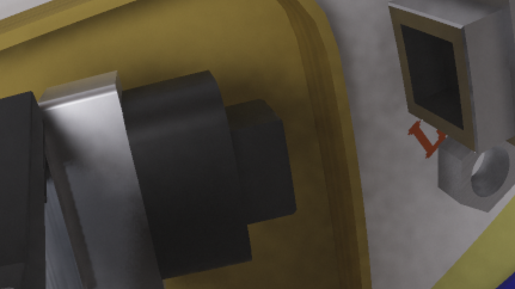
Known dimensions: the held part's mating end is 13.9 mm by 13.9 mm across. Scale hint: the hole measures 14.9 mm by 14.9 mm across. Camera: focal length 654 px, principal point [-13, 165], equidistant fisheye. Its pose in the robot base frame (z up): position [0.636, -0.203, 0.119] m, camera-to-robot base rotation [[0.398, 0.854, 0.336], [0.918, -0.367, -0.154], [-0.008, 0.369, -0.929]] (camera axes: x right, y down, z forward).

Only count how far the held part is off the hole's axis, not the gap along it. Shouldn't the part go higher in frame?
Yes

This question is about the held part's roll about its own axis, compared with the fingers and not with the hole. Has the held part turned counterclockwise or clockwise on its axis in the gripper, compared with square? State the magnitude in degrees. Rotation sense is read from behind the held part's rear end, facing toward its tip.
30° counterclockwise

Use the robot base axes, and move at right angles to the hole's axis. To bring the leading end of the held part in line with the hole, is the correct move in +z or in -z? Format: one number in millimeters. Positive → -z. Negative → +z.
3.5

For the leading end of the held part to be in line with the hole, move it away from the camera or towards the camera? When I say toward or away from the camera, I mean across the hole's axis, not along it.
away

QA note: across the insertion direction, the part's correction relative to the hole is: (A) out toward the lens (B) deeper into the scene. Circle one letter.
B

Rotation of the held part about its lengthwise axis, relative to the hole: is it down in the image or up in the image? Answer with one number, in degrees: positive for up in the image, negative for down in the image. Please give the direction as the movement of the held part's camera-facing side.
8

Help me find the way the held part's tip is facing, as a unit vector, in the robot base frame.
[0.09, 0.98, 0.18]

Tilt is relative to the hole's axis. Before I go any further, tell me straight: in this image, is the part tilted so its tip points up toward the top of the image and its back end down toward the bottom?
No

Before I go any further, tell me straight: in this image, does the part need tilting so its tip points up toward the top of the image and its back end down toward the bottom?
Yes

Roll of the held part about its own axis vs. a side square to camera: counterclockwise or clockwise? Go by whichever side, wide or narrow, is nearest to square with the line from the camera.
clockwise

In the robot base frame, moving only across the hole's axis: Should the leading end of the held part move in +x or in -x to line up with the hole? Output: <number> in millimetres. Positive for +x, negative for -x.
0.1

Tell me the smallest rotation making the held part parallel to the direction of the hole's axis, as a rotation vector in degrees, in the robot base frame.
[-10, 0, 5]

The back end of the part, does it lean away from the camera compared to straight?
Yes

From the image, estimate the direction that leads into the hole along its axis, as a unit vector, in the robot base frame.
[0.00, 1.00, 0.00]

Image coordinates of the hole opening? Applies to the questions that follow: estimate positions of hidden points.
[432, 75]

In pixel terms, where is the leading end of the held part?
[280, 152]

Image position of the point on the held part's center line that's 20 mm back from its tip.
[151, 182]

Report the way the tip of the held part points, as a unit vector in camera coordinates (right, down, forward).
[0.93, -0.22, -0.29]

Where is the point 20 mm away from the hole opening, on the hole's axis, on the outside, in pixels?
[333, 118]

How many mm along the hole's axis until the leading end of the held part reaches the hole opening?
31.2 mm

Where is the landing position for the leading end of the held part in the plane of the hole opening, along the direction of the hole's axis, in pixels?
[444, 80]

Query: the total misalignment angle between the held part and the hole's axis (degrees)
11
